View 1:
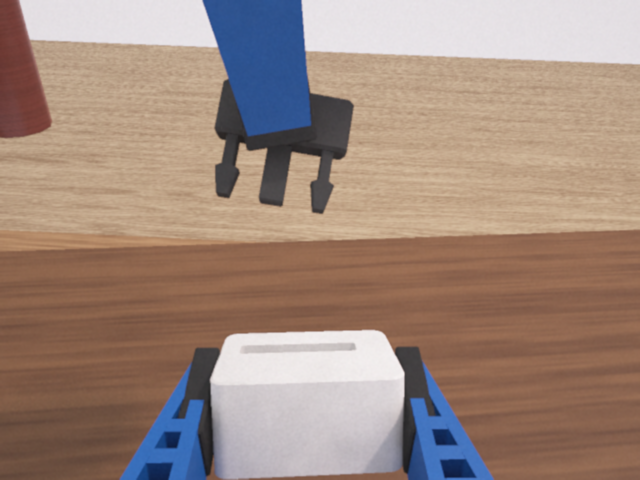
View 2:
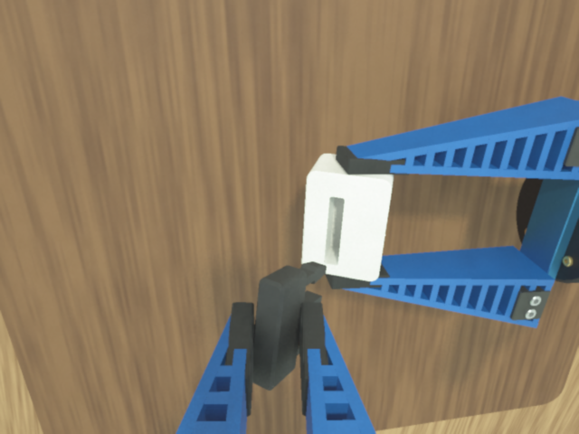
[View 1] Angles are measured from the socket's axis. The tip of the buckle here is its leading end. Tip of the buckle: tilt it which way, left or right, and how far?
10.5° to the right
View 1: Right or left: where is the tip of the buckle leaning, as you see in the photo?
left
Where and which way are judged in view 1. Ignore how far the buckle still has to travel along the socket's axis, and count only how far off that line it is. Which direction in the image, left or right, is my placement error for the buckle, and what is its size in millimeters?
Left, 7.1 mm
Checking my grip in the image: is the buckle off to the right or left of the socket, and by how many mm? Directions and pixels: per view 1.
Left, 7.1 mm
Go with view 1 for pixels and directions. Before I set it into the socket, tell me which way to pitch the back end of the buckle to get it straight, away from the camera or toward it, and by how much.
Toward the camera by 17.2°
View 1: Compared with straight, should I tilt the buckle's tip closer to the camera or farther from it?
Farther from the camera.
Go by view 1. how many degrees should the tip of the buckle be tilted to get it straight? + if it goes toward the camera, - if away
-17.2°
